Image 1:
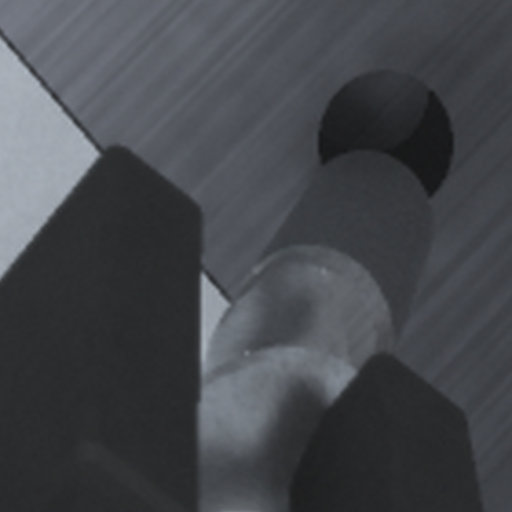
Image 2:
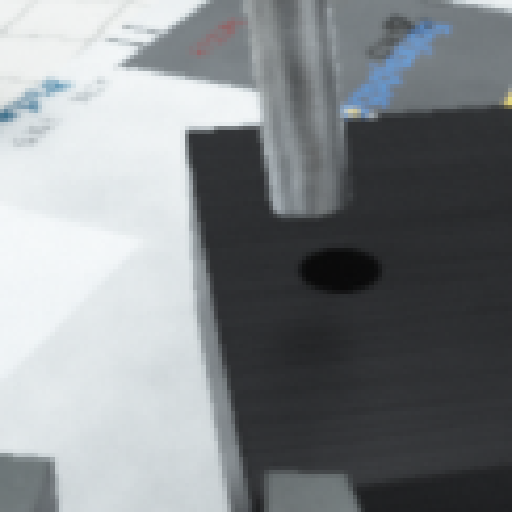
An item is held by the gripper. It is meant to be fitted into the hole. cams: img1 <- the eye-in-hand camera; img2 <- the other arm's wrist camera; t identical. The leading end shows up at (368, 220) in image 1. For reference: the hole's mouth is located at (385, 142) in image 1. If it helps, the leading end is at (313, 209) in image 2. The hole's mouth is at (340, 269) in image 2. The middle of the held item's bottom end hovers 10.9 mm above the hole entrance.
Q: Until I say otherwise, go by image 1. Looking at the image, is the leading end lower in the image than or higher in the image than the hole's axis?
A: Lower
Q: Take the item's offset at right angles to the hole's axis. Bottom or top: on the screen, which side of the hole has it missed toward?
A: bottom
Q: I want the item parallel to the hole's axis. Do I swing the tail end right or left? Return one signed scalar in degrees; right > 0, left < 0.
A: 10.6
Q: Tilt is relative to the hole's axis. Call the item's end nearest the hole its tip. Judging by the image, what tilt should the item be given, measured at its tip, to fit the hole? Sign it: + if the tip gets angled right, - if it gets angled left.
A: -10.6°
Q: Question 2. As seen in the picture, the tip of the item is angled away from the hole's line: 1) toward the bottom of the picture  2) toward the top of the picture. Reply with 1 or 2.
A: 1
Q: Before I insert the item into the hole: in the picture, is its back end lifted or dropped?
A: Lifted
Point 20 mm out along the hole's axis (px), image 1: (408, 210)
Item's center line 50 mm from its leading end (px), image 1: (277, 403)
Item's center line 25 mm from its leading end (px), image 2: (290, 30)
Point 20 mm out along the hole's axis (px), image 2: (341, 145)
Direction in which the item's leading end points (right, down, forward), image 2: [0.09, 0.94, 0.32]
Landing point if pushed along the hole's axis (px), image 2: (313, 275)
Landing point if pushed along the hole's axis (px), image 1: (358, 182)
